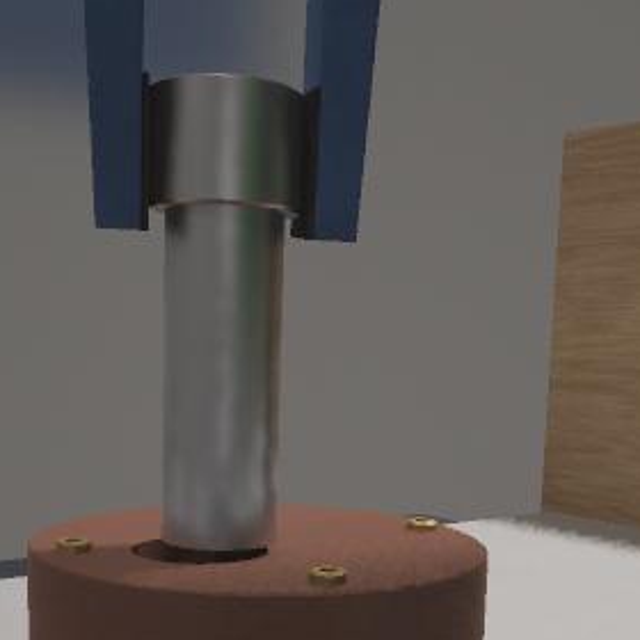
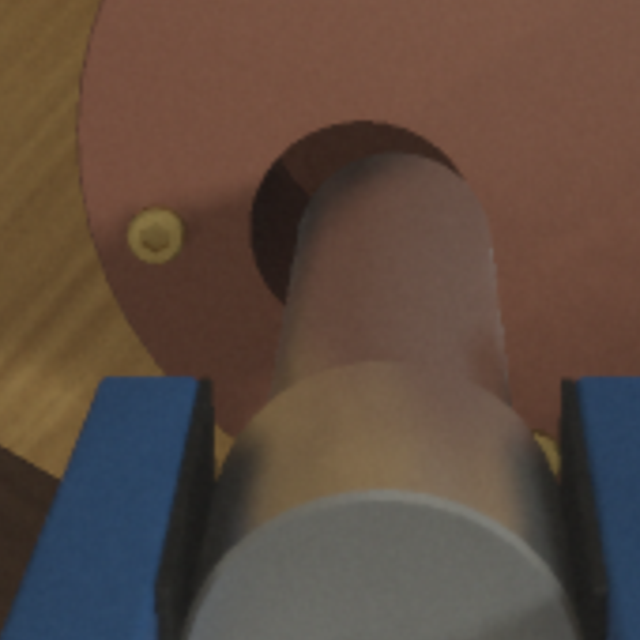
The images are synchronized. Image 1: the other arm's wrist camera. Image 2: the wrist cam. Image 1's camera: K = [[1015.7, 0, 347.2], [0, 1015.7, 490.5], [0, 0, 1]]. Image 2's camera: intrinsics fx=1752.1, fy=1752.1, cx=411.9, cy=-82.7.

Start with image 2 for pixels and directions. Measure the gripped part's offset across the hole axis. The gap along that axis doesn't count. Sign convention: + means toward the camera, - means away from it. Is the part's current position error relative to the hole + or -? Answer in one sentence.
The error is -.
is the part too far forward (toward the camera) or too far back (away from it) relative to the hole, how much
too far back, 0.8 mm
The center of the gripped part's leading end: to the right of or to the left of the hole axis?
right
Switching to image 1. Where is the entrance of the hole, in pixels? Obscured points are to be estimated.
x=200, y=549
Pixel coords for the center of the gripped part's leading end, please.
x=219, y=538
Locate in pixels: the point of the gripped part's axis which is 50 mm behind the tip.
x=224, y=274
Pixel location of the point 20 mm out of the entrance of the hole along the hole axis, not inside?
x=201, y=446
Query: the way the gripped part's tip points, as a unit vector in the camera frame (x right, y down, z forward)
[-0.03, 0.99, 0.14]
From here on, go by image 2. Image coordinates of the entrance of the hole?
x=363, y=230
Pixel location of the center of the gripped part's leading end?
x=394, y=245
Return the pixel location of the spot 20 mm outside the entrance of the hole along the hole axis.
x=358, y=298
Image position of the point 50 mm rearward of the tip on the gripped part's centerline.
x=388, y=456
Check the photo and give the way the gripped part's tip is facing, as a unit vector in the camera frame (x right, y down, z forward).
[0.00, -0.18, 0.98]
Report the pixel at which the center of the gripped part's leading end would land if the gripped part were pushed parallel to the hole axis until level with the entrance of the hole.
x=394, y=238
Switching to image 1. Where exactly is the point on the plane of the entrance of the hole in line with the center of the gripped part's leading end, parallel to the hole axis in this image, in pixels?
x=219, y=550
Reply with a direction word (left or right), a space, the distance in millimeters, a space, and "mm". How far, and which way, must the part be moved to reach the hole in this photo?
left 3.7 mm
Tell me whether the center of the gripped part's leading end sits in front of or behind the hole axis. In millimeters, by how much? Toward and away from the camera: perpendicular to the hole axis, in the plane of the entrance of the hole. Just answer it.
in front, 0.7 mm
